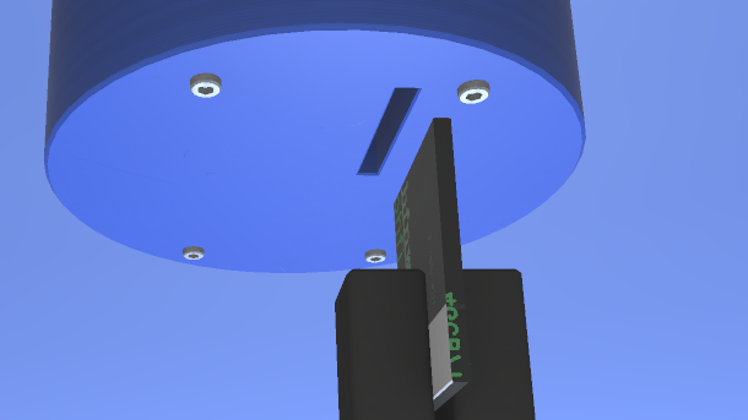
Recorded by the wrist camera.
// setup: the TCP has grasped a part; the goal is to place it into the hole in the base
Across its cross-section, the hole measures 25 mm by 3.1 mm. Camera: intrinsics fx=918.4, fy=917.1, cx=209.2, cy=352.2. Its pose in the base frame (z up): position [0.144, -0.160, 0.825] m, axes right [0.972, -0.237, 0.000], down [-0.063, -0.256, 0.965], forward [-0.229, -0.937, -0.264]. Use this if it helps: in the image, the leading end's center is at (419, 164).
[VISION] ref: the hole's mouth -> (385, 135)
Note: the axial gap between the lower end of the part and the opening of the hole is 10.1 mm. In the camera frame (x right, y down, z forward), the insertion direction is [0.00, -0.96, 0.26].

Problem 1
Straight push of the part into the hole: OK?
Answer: No. Turn the part 3° clockwise, as seen from its tail end. Move the part 4.2 mm left and 10.2 mm to the far side. Then guide it straight in.
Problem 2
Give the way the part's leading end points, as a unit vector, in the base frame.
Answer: [0.00, 0.00, -1.00]
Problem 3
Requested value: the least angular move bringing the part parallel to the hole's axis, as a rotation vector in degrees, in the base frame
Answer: [0, 0, 0]
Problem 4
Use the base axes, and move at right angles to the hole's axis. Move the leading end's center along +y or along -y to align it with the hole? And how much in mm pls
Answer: -y, 10.2 mm
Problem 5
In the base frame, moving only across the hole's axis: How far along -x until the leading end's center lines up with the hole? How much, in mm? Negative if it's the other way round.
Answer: 4.4
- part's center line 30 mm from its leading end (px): (434, 388)
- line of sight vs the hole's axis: 62°
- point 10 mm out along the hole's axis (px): (389, 199)
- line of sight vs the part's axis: 64°
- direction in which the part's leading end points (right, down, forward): [0.00, -0.96, 0.26]
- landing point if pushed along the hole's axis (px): (414, 95)
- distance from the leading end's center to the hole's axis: 11.1 mm
